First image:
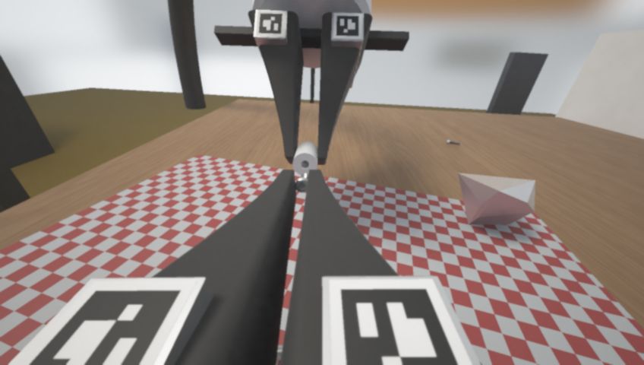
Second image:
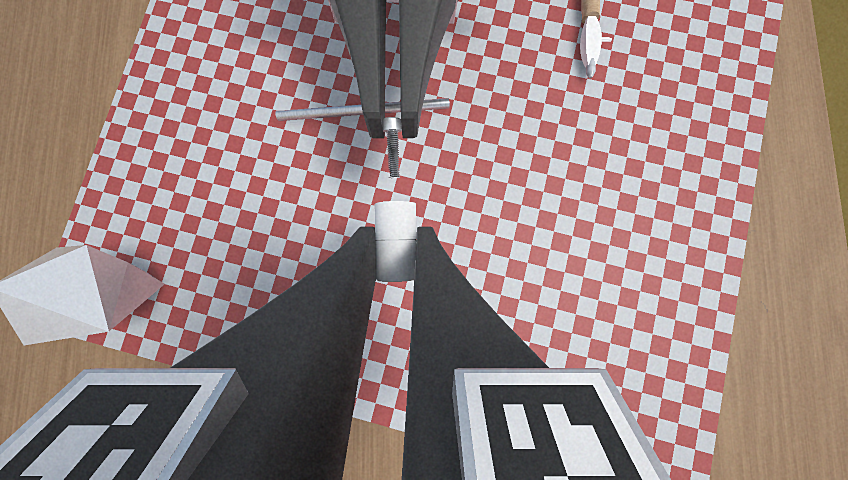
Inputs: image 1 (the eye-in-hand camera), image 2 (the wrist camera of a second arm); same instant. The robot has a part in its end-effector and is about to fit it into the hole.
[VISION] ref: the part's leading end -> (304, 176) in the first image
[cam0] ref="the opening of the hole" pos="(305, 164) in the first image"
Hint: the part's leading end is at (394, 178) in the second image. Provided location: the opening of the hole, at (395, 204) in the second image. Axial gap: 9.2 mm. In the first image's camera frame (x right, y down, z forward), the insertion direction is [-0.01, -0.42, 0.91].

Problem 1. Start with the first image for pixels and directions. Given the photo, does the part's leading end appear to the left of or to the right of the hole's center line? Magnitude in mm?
right, 1 mm
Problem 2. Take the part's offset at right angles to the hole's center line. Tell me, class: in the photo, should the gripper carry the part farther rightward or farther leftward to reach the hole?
It should carry it farther leftward.
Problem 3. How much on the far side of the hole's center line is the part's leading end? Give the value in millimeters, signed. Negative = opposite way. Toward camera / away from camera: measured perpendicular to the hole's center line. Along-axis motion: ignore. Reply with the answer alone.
3
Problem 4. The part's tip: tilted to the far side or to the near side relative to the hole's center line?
far side
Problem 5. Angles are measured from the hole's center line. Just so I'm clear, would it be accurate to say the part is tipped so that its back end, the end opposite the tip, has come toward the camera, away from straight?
Yes
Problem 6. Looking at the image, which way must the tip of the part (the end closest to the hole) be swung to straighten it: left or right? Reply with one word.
left
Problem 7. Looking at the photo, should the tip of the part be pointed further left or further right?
It should be pointed further left.
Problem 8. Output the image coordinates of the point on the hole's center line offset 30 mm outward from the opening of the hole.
(300, 189)
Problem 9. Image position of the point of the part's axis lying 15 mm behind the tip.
(302, 184)
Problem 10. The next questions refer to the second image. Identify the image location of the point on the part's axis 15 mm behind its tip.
(392, 130)
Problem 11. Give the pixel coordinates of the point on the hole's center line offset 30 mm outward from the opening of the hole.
(393, 111)
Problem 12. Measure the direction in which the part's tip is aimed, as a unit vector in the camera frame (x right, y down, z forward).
[0.02, 0.98, 0.17]
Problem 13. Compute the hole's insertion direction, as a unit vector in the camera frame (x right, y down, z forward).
[0.02, 1.00, -0.02]
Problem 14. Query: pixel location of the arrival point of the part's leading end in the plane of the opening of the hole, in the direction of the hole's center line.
(394, 205)
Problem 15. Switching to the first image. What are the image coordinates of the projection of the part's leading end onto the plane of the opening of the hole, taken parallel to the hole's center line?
(305, 170)
